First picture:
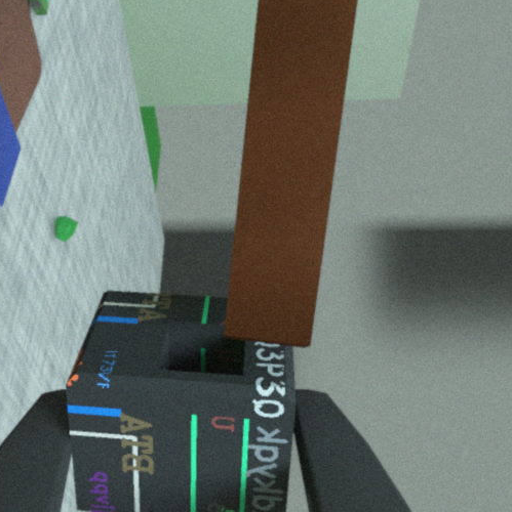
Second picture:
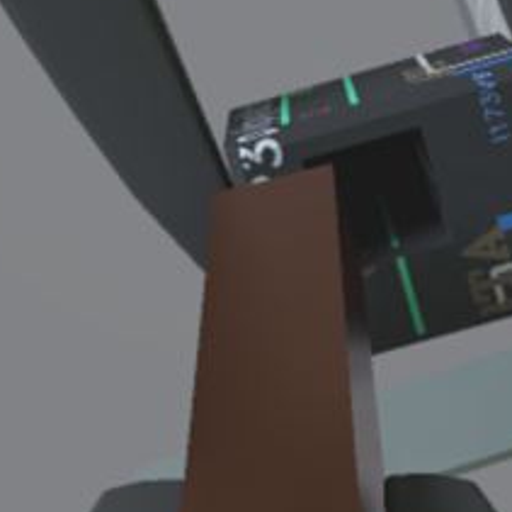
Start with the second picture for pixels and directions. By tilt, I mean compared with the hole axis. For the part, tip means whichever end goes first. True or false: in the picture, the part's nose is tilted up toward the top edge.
True

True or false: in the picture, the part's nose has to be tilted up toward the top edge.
False

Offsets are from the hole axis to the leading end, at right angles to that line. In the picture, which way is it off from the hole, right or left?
left

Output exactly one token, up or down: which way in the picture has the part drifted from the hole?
down

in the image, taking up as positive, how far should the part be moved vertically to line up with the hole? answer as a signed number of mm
+2.5 mm

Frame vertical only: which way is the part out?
Toward the bottom
